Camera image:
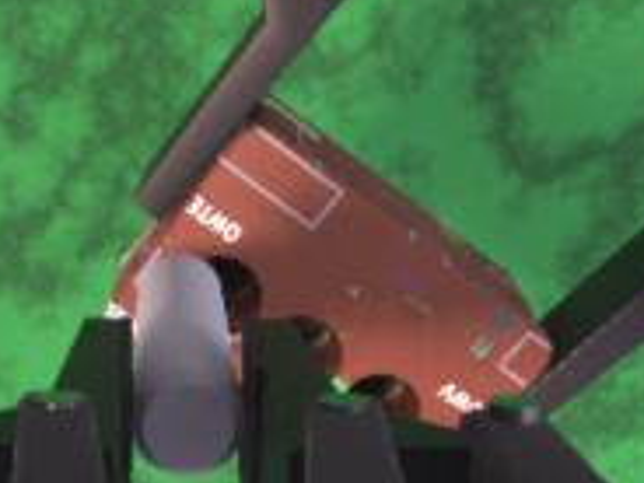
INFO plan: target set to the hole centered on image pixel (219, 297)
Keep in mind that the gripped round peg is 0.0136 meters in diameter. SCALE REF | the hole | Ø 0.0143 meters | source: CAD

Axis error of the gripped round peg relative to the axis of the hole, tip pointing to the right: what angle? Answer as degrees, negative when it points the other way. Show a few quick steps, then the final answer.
Tip at (179, 292)
50 mm back along its center line: (185, 386)
If it were straight, that would be at (155, 414)
The difference has a component of 25.4 px to the right
At about 7.7 px/mm, that's 25.4 / 7.7 = 3.3 mm
Its rear end leans asin(3.3 / 50) = 4° that way, so its tip points to the left
So: -4
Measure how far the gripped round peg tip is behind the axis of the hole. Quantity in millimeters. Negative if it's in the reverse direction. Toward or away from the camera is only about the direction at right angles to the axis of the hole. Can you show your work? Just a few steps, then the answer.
Tip at (179, 292), hole at (219, 297)
Gap along the axis ≈ 1.3 mm
Pushed straight in, it lands at (179, 289)
Its miss has a component of 2.0 px toward the viewer
Scale that way ≈ 5.73 px/mm
Offset = 2.0 / 5.73 = 0.3 mm
So: -0.3
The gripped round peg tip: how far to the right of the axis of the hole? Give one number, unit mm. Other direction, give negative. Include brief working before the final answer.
Tip at (179, 292), hole at (219, 297)
Gap along the axis ≈ 1.3 mm
Pushed straight in, it lands at (179, 289)
Its miss has a component of 40.3 px to the left
Scale that way ≈ 6.04 px/mm
Offset = 40.3 / 6.04 = 6.7 mm
So: -6.7
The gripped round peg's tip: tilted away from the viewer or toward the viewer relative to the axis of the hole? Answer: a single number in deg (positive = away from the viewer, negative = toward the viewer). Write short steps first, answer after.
Tip at (179, 292)
50 mm back along its center line: (185, 386)
If it were straight, that would be at (155, 414)
The difference has a component of 31.4 px toward the viewer
At about 7.05 px/mm, that's 31.4 / 7.05 = 4.5 mm
Its rear end leans asin(4.5 / 50) = 5° that way, so its tip points away from the viewer
So: 5
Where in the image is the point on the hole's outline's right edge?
(261, 303)
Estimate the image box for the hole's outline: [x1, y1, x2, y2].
[176, 256, 262, 337]
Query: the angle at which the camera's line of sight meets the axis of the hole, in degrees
19 deg
